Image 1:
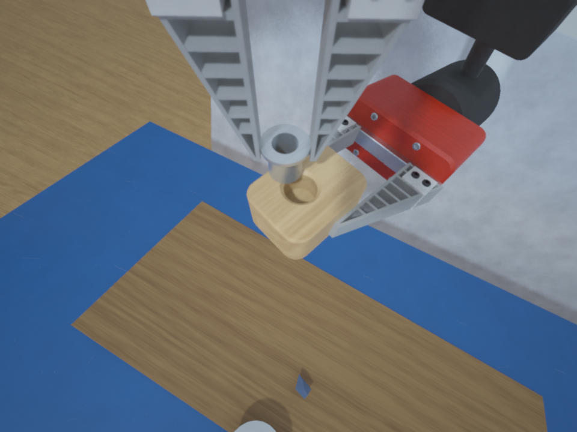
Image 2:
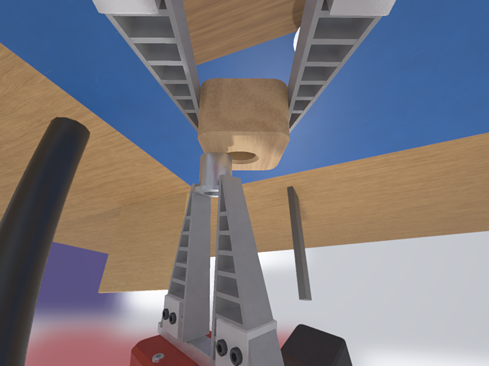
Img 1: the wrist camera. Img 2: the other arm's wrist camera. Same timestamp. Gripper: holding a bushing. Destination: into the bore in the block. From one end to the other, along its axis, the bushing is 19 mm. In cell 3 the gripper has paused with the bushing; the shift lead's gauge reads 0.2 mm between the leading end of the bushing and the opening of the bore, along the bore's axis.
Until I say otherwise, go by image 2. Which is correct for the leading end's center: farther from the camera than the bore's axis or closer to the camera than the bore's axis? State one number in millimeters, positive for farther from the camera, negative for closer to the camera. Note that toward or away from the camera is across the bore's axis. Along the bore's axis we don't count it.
-0.3
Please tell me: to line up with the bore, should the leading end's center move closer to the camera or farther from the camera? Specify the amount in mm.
farther, 0.3 mm
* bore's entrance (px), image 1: [300, 186]
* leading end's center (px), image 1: [285, 169]
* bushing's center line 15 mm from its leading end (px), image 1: [285, 149]
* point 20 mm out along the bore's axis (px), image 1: [303, 160]
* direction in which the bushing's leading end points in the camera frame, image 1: [-0.01, 0.43, 0.90]
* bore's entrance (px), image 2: [239, 158]
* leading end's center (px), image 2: [216, 157]
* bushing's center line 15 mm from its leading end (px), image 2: [215, 185]
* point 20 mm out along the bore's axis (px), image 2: [239, 195]
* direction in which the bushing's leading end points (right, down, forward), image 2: [0.01, -0.98, 0.20]
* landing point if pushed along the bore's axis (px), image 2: [216, 157]
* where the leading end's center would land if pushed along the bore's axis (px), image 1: [285, 169]
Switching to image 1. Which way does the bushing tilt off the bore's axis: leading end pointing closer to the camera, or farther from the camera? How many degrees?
0°
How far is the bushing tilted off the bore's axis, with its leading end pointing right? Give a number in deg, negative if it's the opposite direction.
0
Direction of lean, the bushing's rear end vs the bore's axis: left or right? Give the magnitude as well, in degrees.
0°
